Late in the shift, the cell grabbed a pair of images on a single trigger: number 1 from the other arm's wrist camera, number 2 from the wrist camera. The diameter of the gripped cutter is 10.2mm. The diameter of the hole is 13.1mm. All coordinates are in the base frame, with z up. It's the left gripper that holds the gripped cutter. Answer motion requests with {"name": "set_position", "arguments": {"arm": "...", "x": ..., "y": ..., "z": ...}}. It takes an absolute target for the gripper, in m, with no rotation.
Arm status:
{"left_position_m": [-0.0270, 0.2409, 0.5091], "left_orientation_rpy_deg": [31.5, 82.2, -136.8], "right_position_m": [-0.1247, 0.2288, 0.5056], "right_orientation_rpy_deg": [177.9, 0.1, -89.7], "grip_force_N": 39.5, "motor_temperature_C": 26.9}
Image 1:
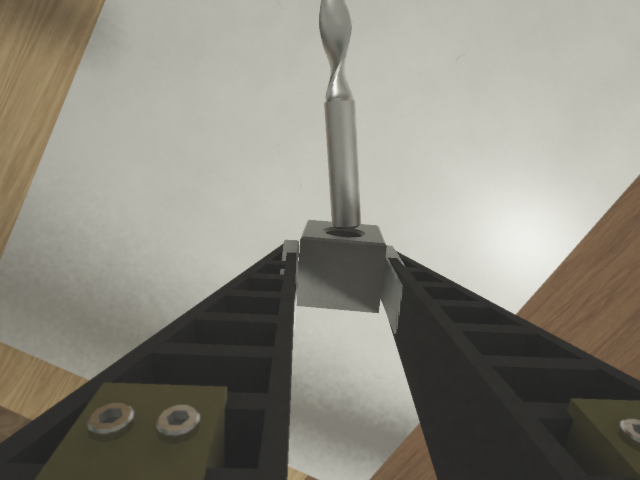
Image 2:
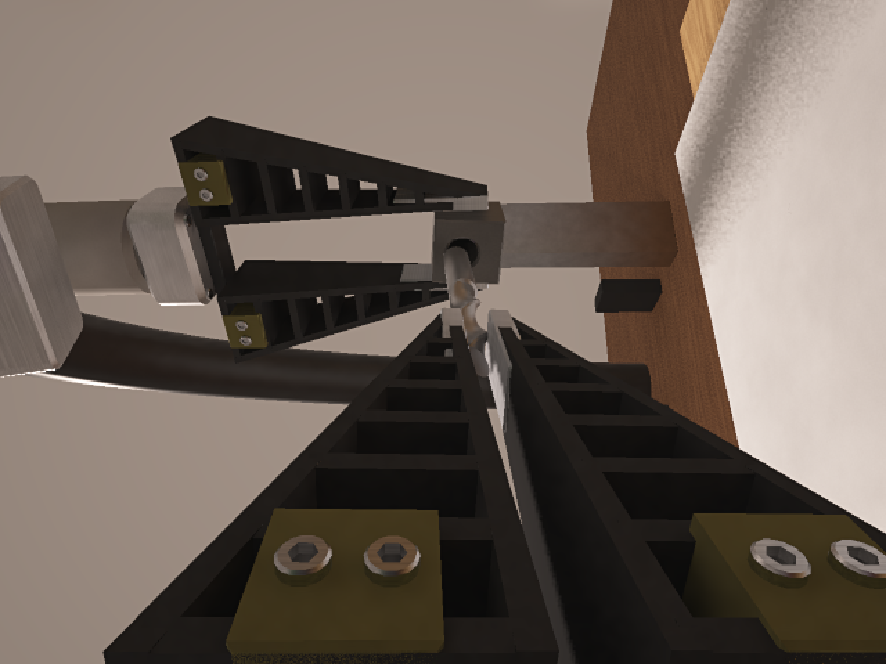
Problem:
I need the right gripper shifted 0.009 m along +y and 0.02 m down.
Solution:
{"name": "set_position", "arguments": {"arm": "right", "x": -0.1247, "y": 0.2378, "z": 0.4856}}
